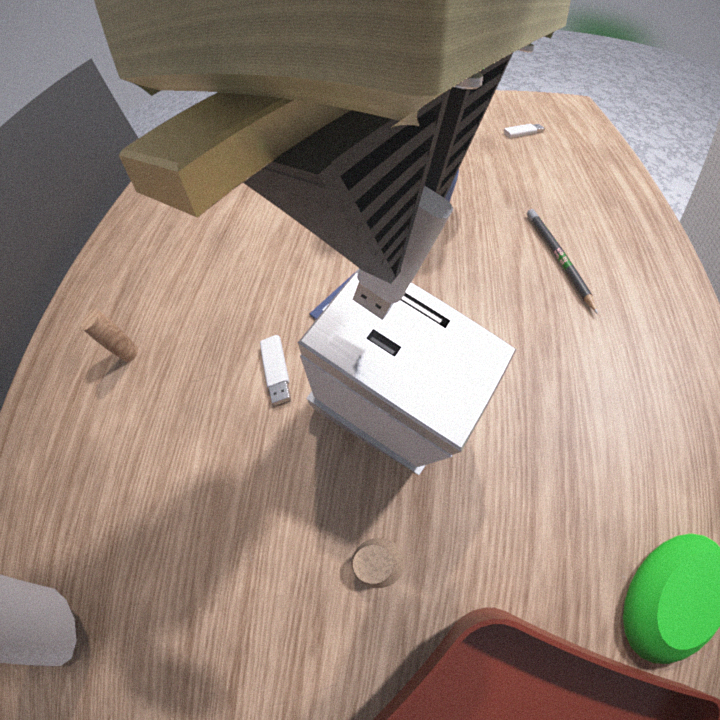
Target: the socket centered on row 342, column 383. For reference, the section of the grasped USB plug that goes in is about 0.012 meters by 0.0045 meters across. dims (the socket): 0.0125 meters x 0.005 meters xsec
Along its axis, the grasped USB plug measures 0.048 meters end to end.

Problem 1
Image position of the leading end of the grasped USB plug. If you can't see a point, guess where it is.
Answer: (370, 305)
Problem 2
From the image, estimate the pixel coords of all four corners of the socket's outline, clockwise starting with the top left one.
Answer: (373, 328), (402, 346), (394, 357), (365, 338)
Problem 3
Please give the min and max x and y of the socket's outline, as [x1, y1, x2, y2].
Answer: [365, 328, 402, 357]
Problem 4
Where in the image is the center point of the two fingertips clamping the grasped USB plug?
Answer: (393, 256)
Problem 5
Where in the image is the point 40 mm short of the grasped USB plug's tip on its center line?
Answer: (409, 221)
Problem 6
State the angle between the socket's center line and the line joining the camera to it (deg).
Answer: 23°
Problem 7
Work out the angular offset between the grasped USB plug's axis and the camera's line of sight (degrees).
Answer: 33°
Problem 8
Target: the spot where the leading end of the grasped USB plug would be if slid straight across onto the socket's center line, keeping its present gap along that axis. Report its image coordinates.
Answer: (388, 323)
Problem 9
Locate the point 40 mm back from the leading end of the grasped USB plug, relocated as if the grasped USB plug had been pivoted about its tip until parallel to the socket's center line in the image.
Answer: (381, 224)
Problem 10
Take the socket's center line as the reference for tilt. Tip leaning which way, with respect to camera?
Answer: Toward the camera.
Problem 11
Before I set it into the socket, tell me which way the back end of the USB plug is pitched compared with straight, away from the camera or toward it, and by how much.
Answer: Away from the camera by 5°
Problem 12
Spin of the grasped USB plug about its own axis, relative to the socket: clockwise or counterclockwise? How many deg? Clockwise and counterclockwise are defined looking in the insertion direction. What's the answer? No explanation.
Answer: counterclockwise, 1°
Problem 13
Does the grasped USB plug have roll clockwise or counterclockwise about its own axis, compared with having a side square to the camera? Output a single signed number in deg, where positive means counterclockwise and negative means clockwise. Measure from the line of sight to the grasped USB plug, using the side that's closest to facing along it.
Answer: -12
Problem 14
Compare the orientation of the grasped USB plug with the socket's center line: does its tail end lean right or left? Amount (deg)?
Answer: right, 9°
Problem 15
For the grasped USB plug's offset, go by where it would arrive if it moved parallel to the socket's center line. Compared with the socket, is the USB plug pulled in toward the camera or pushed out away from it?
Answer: Pushed out
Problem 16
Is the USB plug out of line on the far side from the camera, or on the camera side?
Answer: On the far side from the camera, 5.1 mm.
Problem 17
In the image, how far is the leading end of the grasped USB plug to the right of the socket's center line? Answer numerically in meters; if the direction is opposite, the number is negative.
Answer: -0.0066
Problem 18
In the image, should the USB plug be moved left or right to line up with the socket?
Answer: Right
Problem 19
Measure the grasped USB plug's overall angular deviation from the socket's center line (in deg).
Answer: 10°
